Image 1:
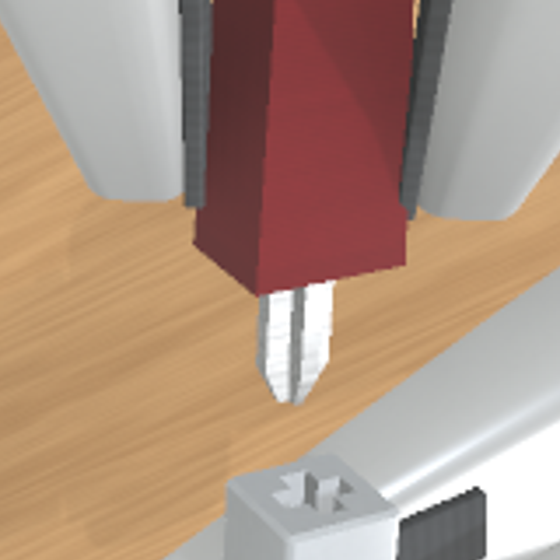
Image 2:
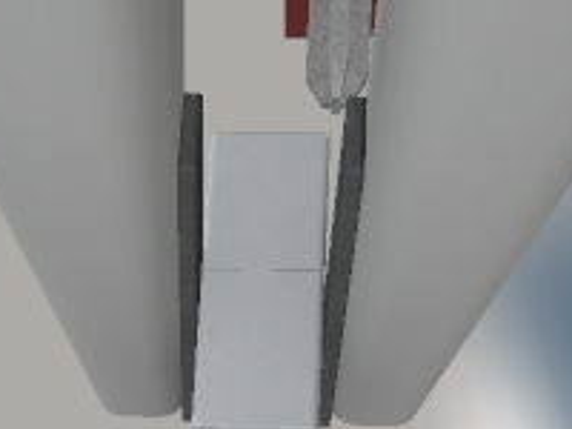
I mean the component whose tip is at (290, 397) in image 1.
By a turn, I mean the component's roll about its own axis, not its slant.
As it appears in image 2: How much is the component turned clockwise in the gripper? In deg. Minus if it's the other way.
31
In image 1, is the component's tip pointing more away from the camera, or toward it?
Away
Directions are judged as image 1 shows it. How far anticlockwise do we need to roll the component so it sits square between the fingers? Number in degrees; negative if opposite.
-31
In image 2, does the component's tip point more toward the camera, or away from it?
Toward
